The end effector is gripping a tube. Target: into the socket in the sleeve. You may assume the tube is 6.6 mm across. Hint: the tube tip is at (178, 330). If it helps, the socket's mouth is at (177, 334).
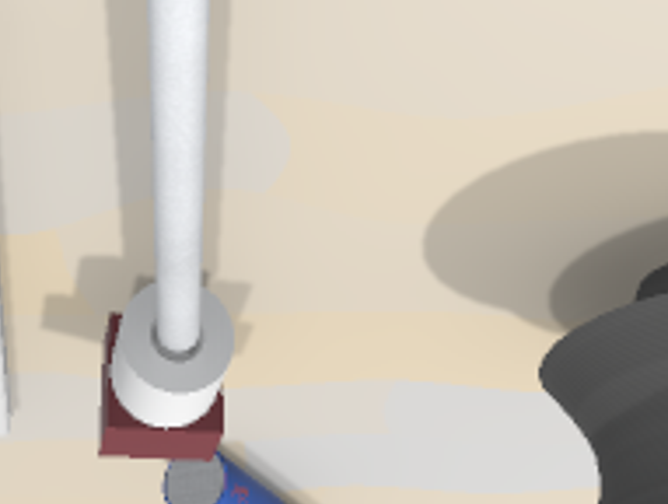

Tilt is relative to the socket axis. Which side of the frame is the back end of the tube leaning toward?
Left
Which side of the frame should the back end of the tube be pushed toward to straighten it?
Right
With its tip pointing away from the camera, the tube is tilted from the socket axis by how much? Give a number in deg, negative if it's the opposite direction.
2
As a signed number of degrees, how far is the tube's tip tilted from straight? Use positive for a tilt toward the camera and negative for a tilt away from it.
-2°
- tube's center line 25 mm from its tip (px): (178, 256)
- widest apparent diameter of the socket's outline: 47 px
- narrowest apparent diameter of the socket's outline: 44 px
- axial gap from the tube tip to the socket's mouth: 1.1 mm
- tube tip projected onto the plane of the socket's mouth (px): (177, 333)
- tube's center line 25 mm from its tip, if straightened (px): (202, 257)
